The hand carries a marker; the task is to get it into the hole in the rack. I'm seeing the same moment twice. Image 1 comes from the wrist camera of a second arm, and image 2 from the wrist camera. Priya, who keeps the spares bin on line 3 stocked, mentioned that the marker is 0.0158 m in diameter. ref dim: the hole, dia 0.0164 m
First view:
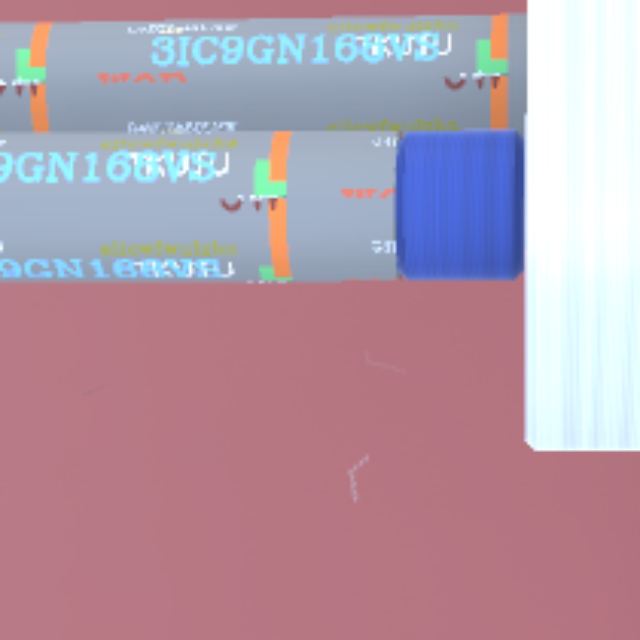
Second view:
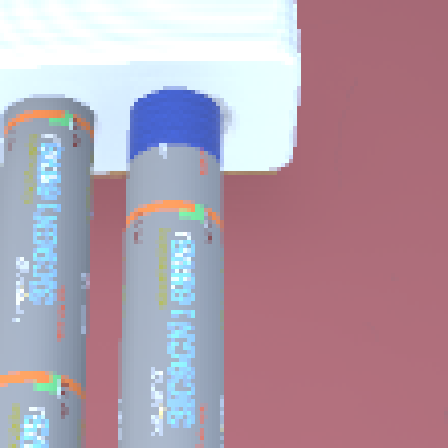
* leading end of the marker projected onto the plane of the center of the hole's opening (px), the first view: (526, 206)

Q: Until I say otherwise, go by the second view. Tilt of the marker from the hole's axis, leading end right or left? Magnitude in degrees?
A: 0.8 deg right
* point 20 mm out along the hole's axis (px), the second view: (186, 212)
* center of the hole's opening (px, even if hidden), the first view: (526, 238)
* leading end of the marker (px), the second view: (175, 112)
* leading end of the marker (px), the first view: (524, 206)
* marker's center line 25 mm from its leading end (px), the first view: (294, 206)
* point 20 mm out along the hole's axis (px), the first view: (343, 241)
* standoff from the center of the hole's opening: 0 mm
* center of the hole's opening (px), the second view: (185, 123)

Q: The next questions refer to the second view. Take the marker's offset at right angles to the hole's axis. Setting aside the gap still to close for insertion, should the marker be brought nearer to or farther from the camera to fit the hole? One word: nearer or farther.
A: farther
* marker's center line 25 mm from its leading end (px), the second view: (174, 227)
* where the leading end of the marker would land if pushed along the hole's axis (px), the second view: (175, 111)
